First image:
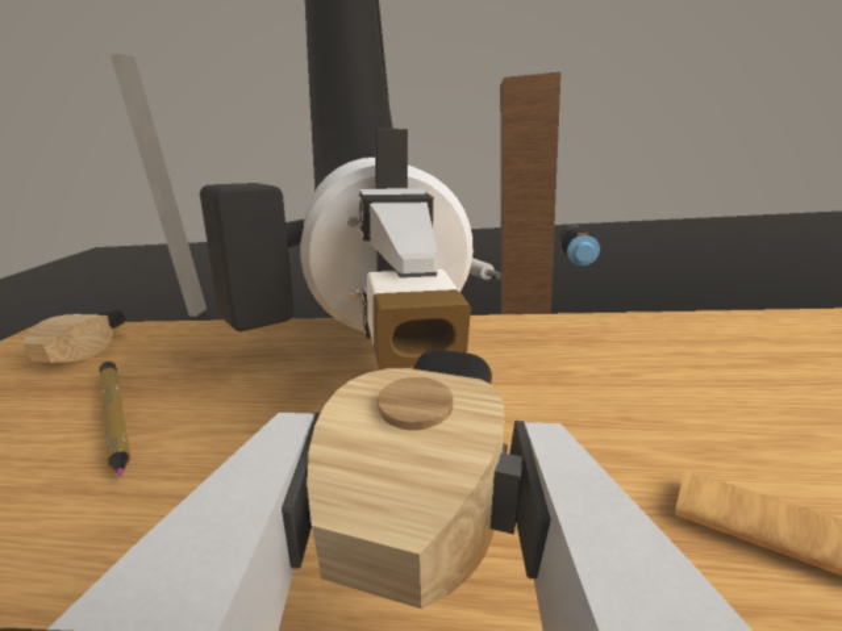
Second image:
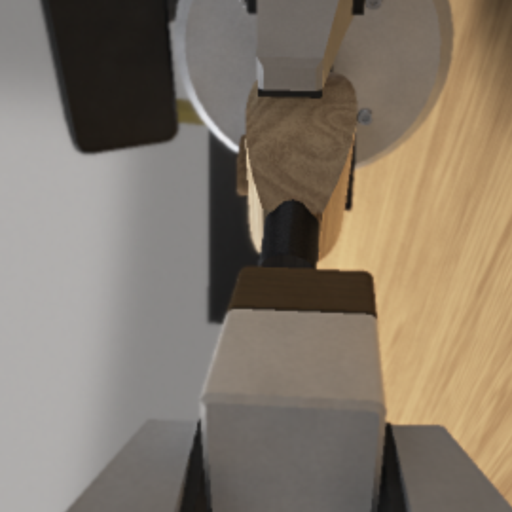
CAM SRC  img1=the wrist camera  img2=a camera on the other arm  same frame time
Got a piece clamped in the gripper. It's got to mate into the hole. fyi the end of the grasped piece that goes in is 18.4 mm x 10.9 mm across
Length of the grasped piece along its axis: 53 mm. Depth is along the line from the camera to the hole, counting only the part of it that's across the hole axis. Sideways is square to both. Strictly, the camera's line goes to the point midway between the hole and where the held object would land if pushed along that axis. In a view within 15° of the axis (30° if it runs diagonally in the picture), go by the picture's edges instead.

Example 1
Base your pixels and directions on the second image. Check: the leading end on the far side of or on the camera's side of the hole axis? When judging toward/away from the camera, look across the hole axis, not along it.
Far side
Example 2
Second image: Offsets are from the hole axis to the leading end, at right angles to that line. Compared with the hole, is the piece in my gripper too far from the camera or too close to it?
It's too far from the camera.
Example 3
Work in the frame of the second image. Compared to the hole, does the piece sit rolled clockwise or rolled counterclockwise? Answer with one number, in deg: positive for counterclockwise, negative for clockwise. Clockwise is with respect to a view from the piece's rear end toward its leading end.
+3
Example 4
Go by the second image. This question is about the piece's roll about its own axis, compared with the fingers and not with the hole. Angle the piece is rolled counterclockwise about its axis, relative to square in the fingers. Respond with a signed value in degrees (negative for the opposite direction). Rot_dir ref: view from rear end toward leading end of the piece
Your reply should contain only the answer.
+3
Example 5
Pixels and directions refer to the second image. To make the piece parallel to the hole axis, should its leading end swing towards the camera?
Yes
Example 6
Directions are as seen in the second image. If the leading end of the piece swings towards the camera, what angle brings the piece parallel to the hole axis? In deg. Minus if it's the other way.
+29
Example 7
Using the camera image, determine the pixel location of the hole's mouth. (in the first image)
[424, 337]
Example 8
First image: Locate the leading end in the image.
[454, 370]
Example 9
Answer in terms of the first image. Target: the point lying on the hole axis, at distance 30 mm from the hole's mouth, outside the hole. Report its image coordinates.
[450, 397]
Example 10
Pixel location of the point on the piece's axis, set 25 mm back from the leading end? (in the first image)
[424, 437]
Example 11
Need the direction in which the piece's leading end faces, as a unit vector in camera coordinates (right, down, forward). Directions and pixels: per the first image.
[0.30, -0.43, 0.85]
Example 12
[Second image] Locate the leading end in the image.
[286, 282]
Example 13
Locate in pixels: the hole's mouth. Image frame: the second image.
[304, 347]
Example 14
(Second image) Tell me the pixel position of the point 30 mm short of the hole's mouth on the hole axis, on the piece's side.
[312, 264]
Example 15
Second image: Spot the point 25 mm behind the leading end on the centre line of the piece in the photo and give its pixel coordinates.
[296, 185]
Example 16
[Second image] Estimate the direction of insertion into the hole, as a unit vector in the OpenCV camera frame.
[-0.08, 0.47, -0.88]
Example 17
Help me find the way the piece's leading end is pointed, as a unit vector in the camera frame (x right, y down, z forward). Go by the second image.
[-0.09, 0.83, -0.55]
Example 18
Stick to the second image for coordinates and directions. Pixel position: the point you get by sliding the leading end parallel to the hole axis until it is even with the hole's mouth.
[274, 355]
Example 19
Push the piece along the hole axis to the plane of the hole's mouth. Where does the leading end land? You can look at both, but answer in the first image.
[430, 323]
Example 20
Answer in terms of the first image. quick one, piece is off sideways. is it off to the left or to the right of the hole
to the right
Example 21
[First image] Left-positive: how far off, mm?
-4 mm
